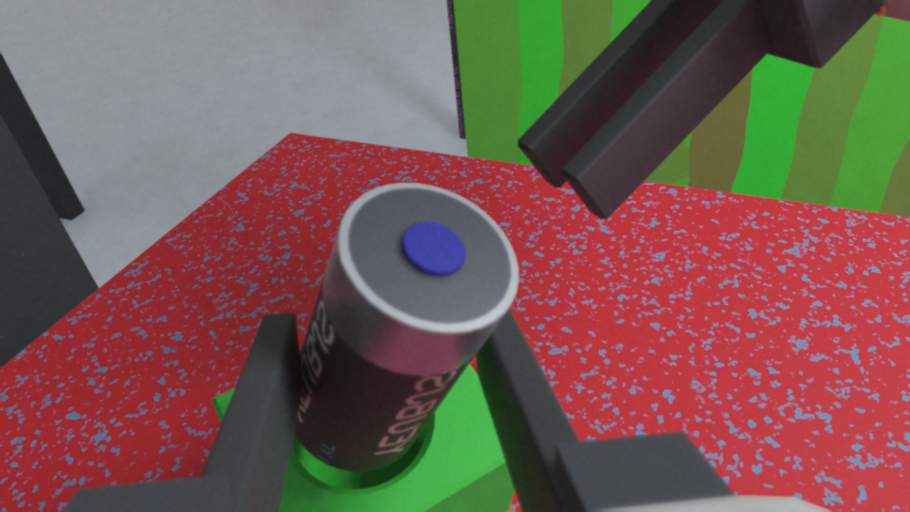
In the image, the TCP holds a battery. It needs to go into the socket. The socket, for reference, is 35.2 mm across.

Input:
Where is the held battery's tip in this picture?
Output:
(356,405)

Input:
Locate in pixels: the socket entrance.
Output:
(359,418)

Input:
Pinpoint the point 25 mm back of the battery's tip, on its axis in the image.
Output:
(381,353)

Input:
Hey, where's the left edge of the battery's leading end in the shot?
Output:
(286,410)

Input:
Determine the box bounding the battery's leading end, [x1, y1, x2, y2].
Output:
[286, 346, 420, 472]

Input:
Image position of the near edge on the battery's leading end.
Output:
(365,472)

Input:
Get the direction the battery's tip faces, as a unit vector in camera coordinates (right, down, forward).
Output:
[-0.33, 0.60, 0.73]

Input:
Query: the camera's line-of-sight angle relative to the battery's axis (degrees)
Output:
28.4

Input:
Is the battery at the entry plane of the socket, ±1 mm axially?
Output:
No

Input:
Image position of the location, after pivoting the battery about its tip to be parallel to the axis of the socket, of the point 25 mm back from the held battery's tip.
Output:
(347,351)

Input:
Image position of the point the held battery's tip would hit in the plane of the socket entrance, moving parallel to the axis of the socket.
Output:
(359,425)

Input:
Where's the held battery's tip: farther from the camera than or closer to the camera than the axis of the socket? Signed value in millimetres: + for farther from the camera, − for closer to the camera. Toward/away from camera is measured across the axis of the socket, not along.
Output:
-1.9

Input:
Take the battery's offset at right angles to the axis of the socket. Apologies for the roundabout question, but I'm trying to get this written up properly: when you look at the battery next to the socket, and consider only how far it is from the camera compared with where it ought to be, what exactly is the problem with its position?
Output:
It's too close to the camera

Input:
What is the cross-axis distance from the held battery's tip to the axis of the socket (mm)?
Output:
2.0
